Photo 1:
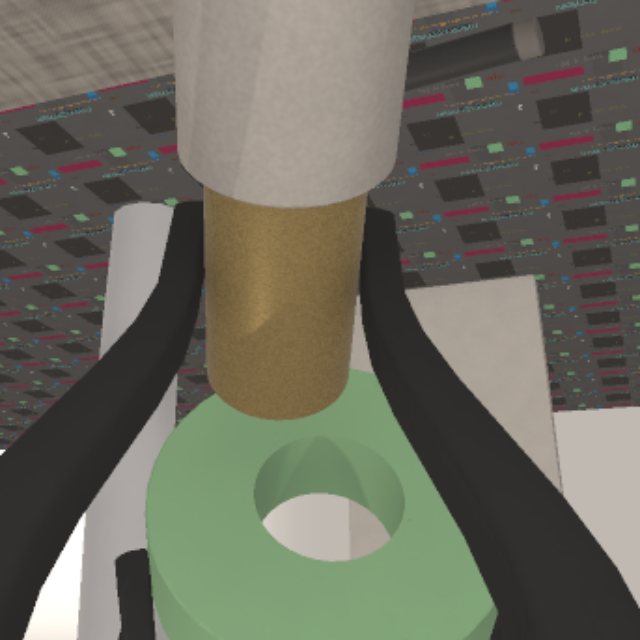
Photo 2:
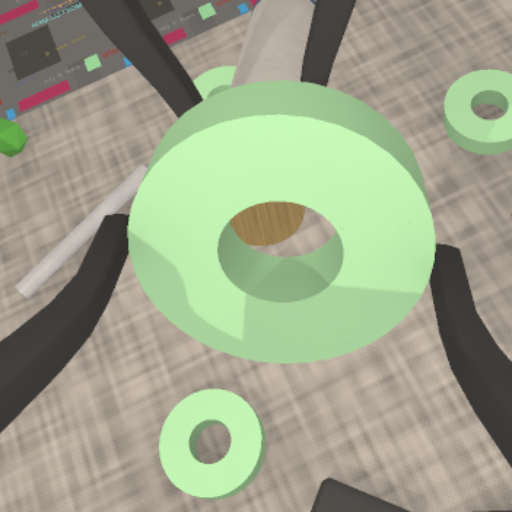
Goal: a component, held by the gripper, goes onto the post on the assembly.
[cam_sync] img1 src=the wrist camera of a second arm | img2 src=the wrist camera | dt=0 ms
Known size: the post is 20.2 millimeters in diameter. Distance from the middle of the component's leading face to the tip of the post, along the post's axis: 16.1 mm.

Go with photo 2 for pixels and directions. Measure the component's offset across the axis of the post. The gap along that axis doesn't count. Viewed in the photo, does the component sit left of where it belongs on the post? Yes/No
No
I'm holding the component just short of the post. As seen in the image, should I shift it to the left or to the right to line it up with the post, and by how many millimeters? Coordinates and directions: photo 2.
To the left, 5 mm
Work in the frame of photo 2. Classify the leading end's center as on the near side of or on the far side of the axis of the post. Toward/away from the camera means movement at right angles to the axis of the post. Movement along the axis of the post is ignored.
Near side
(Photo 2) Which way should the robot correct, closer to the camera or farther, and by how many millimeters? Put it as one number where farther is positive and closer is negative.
+11 mm
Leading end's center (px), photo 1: (329, 493)
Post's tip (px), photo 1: (278, 366)
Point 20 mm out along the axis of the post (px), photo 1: (274, 461)
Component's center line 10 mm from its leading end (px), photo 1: (325, 537)
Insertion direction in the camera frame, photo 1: [0.03, -0.84, -0.54]
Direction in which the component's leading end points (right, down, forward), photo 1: [0.03, -0.84, -0.54]
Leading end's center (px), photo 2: (284, 211)
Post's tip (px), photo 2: (258, 208)
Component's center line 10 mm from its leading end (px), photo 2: (281, 242)
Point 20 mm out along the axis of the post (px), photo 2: (249, 264)
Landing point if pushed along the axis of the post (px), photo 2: (288, 168)
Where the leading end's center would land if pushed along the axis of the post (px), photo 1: (336, 414)
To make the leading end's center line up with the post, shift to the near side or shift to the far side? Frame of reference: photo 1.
Far side
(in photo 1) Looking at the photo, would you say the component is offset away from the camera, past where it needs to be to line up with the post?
No
